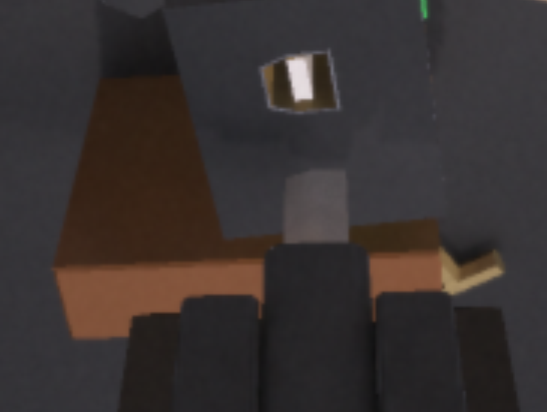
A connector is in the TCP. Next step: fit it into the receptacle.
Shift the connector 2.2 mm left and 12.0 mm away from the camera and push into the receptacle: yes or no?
No. That move goes the wrong way. Roll the connector 8 degrees counterclockwise, as seen from its back end. Shift the connector 2.2 mm left and 12.0 mm towards the camera. Then slide it straight in.
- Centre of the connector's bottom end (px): [315, 193]
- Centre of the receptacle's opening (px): [299, 83]
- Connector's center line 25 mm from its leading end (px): [318, 374]
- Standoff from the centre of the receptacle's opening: 6.0 mm
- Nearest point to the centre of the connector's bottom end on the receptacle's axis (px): [298, 118]
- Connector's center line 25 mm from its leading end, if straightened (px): [314, 374]
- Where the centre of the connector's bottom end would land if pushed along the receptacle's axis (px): [316, 157]
